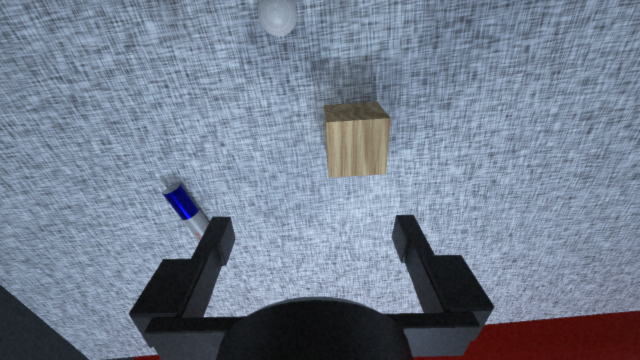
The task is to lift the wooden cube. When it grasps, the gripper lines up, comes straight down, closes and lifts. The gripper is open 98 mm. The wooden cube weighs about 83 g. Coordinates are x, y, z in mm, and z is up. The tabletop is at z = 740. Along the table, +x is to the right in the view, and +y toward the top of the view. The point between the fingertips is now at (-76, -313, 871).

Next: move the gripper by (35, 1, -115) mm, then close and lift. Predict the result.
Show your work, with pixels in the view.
Open fingertips: (299, 148) and (397, 148)
Their height above the table: 16 mm
Way in: clear.
The fingers overlap it by 36 mm from their tips.
Width at the pads: 51 mm
Once gripped, the pads press on it head-on.
Weight: about 83 g
Center of mass: (353, 138), 15 mm horizontally from the middle of where it's gripped
The pads can hold that.
Answer: It's held firmly, and lifts cleanly.
